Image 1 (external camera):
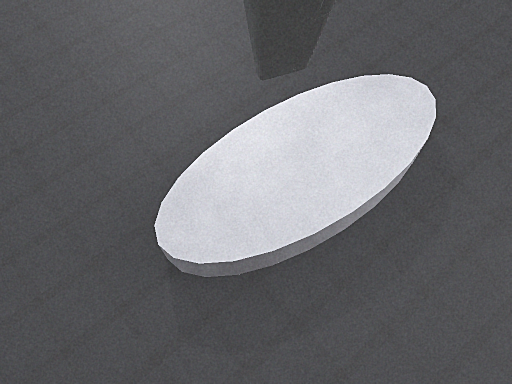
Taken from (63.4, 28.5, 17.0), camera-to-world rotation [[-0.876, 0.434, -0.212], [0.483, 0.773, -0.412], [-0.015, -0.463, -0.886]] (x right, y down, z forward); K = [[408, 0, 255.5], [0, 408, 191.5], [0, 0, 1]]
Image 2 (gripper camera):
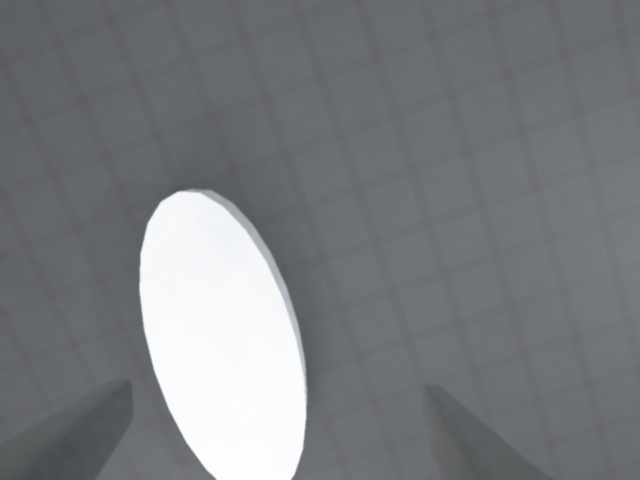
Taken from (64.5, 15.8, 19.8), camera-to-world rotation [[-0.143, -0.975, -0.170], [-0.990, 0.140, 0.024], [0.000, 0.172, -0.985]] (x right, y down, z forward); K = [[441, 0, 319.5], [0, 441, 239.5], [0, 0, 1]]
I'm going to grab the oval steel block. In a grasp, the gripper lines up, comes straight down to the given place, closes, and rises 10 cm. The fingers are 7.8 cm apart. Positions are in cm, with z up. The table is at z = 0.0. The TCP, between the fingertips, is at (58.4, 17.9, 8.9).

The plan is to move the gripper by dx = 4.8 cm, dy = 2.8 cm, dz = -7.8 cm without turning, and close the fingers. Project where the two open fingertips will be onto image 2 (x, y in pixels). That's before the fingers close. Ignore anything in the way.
(120, 209) and (302, 213)

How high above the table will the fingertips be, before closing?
1.1 cm

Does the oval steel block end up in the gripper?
No
